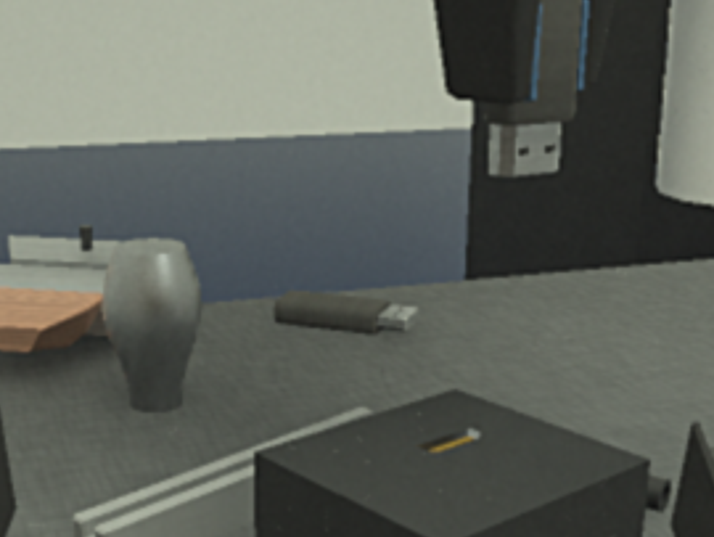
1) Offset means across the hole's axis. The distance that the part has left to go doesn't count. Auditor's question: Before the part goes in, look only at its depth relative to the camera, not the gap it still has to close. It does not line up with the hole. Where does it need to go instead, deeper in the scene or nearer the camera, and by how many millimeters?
Nearer the camera, 5 mm

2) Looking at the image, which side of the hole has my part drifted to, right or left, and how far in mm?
Right, 11 mm
